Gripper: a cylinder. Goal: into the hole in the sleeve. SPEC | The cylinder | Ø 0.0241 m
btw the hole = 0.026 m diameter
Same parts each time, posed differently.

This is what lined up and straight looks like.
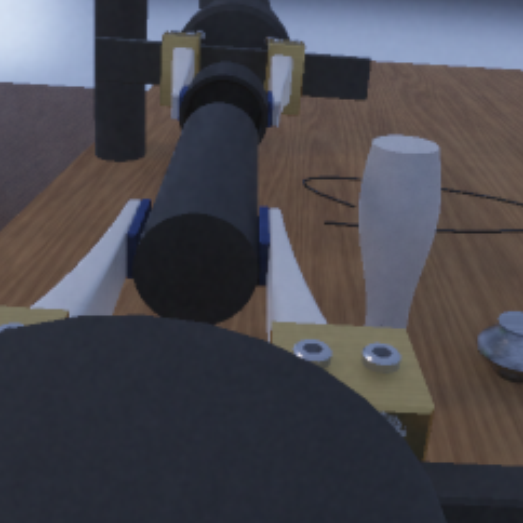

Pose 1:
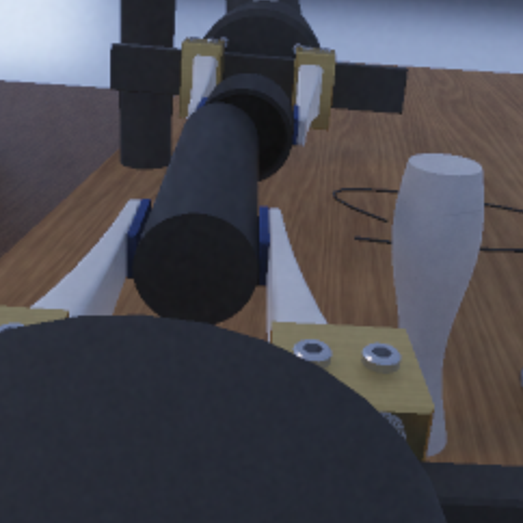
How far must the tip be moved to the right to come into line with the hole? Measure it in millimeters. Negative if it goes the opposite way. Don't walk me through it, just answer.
+6.8
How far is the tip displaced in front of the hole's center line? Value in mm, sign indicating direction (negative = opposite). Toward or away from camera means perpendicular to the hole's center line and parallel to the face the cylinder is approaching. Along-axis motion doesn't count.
-2.8
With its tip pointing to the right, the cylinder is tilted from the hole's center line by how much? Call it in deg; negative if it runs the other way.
-3
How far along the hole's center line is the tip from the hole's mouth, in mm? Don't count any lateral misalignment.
Unclear at this size: roughly 0 to 18 mm. A closer look would settle it.

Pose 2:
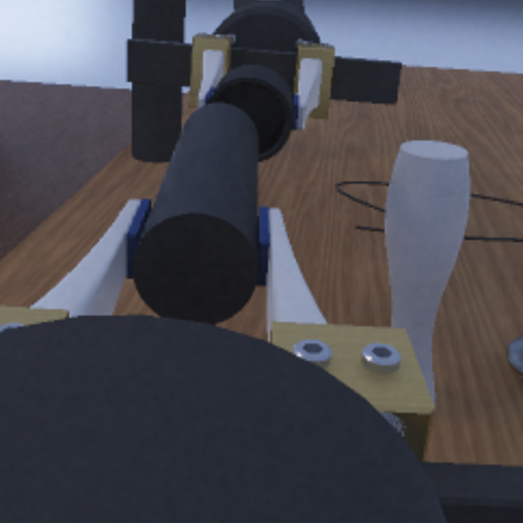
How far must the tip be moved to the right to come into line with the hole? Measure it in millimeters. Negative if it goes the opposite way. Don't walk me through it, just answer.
+6.8
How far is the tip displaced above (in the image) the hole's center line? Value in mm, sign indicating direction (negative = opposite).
+0.8
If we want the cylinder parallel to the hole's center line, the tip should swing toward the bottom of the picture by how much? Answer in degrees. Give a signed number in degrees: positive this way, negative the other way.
0
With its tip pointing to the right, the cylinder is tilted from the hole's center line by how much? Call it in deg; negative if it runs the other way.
-3
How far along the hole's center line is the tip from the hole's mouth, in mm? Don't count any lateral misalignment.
Unclear from nearly end-on: roughly 20 to 46 mm. A look from the side would settle it.

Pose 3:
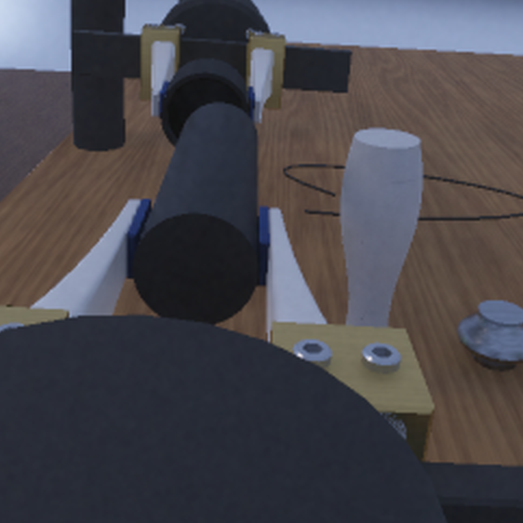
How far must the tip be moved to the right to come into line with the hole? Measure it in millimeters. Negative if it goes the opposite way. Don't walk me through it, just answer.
-5.5
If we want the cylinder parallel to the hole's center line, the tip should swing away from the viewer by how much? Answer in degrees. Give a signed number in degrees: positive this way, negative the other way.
-1
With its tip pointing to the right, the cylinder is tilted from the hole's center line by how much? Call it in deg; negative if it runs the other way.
+2
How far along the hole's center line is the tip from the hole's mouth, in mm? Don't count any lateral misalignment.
Unclear at this size: roughly 18 to 45 mm. A closer look would settle it.

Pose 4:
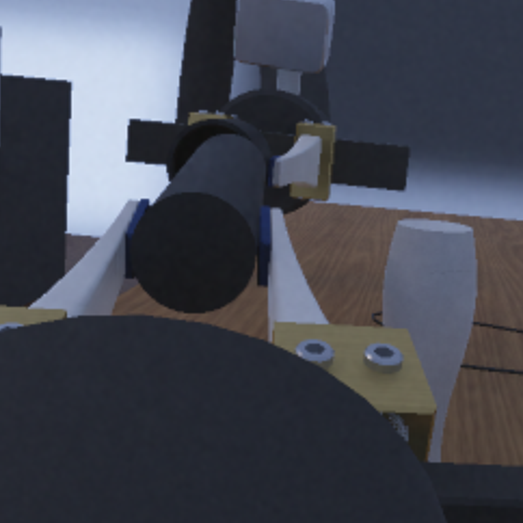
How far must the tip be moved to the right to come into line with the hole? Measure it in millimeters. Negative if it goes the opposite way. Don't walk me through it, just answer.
-6.4
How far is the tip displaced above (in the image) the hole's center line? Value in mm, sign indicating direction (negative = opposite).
-1.0
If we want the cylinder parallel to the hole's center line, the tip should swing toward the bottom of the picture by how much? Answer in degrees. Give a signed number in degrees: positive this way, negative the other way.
+5
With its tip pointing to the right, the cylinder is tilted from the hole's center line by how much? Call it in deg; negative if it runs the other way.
-8
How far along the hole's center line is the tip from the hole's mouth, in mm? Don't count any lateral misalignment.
Unclear from nearly end-on: roughly 0 to 23 mm. A look from the side would settle it.

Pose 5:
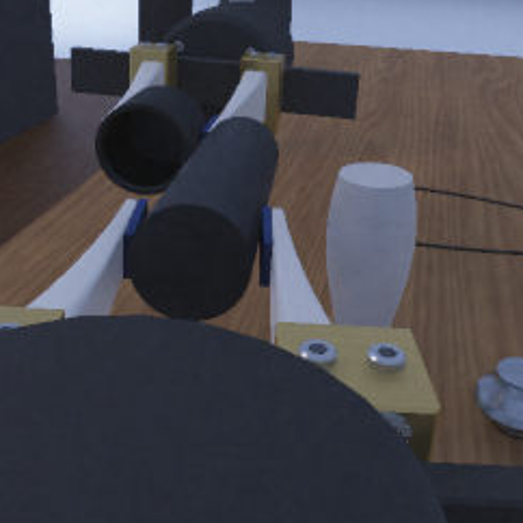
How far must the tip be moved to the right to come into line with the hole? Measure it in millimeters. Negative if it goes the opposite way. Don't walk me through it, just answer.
-32.8
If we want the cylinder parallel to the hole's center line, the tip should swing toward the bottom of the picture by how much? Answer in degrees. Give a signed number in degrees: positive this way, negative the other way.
-5
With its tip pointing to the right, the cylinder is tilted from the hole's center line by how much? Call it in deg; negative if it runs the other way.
-4
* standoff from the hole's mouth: 1.5 mm
